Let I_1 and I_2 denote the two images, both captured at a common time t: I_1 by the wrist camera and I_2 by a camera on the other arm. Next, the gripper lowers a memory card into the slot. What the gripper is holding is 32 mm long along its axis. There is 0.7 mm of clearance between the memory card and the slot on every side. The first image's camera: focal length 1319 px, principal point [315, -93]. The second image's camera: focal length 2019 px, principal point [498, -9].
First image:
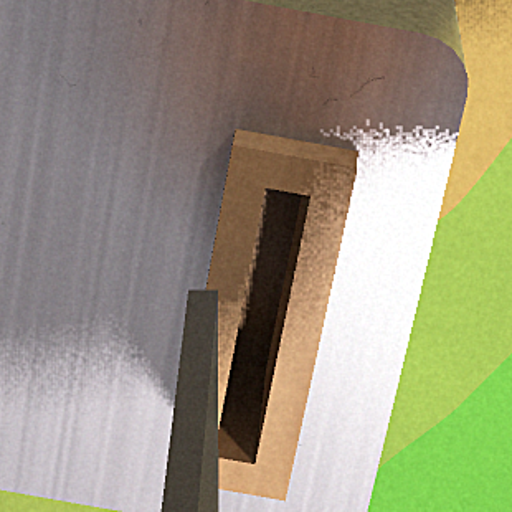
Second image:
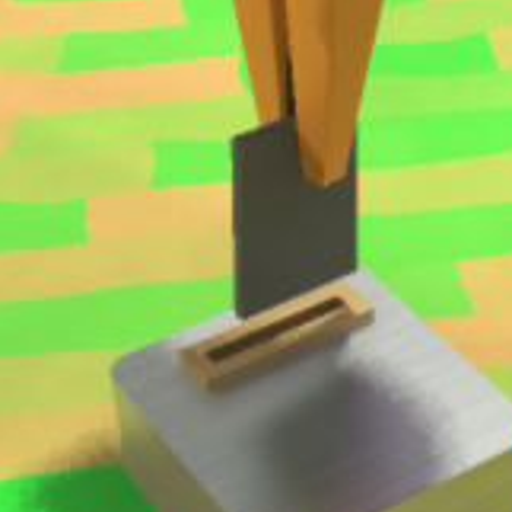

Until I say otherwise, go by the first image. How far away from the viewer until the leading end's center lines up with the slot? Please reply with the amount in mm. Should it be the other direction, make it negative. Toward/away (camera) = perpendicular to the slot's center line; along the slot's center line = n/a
-2.5
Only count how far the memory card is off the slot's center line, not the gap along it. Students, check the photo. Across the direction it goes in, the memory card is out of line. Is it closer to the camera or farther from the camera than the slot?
Farther
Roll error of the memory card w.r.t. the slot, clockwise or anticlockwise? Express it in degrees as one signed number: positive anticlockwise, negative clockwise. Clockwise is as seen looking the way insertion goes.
9
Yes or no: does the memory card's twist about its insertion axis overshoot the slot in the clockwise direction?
No
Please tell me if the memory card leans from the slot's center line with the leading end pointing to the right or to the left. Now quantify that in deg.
Left, 3 deg
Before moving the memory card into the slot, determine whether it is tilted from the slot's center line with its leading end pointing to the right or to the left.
Left
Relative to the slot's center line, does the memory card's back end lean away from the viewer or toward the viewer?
Away
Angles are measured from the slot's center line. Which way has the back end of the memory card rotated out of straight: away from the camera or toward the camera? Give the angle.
Away from the camera, 6°
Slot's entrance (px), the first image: [260, 331]
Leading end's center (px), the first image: [204, 415]
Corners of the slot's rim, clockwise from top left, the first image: [265, 187], [310, 196], [255, 464], [213, 456]
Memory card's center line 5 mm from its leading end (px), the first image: [199, 468]
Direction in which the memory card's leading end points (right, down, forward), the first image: [-0.01, -0.41, 0.91]
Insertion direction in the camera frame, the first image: [0.04, -0.29, 0.95]
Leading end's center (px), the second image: [297, 294]
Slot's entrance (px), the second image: [277, 328]
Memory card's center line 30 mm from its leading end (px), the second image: [296, 127]
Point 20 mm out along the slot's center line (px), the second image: [268, 229]
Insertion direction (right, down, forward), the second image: [0.02, 0.88, 0.48]
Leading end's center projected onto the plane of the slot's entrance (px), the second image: [300, 332]
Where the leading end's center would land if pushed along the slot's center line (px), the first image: [215, 351]
